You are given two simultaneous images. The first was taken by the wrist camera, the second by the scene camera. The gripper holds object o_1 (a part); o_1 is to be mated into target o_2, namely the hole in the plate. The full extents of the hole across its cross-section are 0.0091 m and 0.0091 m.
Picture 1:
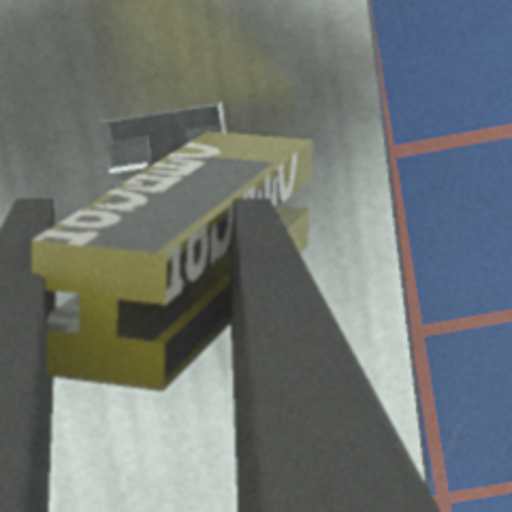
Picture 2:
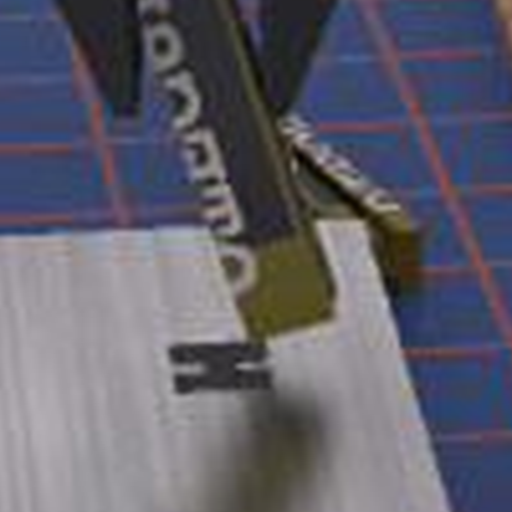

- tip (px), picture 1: (257, 188)
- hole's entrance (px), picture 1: (169, 169)
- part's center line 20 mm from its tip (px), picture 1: (178, 251)
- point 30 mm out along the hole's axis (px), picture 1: (176, 330)
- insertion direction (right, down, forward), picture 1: [0.00, -0.33, 0.94]
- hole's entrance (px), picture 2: (221, 366)
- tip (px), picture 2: (294, 316)
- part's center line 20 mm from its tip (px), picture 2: (227, 119)
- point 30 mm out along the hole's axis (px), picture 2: (223, 72)
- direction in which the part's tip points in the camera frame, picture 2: [0.34, 0.89, 0.30]
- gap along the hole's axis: 5.2 mm
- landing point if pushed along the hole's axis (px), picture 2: (293, 366)
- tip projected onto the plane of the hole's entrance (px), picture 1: (253, 165)

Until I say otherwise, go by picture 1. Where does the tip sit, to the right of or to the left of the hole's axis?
right

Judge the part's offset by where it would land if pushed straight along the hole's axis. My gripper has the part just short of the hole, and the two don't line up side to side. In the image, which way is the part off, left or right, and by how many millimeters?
Right, 6.6 mm

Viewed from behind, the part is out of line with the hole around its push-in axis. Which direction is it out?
Clockwise

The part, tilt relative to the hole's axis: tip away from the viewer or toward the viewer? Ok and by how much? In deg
away, 10°

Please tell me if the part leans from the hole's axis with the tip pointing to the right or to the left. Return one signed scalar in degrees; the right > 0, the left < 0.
18

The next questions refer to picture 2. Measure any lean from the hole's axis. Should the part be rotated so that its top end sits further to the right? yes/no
yes

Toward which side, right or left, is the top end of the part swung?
left
